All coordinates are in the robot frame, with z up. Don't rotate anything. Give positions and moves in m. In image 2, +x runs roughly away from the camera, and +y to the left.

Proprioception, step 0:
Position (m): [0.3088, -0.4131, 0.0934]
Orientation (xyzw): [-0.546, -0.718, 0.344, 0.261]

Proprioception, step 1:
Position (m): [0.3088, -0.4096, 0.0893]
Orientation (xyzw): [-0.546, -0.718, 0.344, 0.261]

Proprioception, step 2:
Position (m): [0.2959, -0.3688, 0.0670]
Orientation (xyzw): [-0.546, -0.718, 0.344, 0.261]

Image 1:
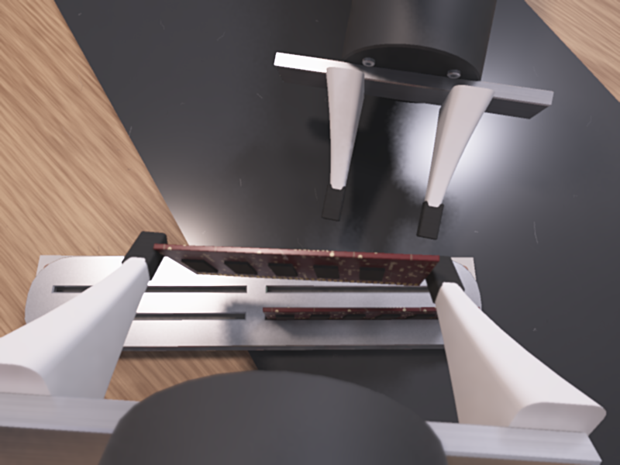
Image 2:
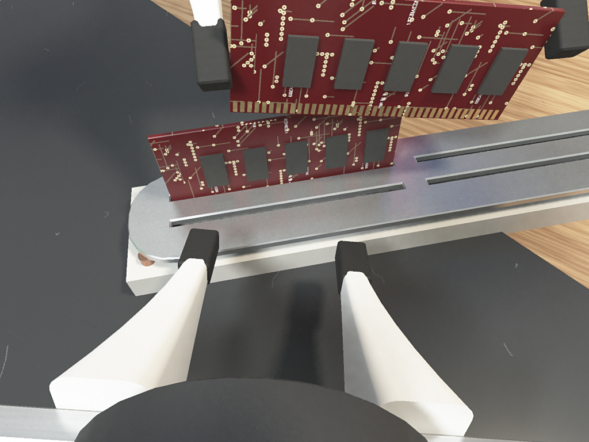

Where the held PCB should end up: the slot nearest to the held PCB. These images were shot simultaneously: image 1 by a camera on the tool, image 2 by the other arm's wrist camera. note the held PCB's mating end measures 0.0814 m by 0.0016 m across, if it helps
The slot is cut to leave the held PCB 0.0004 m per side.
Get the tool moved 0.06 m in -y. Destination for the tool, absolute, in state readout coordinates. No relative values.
[0.2959, -0.4288, 0.0670]
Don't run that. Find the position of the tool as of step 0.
[0.3088, -0.4131, 0.0934]
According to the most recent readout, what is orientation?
[-0.546, -0.718, 0.344, 0.261]
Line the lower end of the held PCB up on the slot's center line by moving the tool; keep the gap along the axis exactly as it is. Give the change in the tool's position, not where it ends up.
[-0.0097, 0.0237, 0.0000]
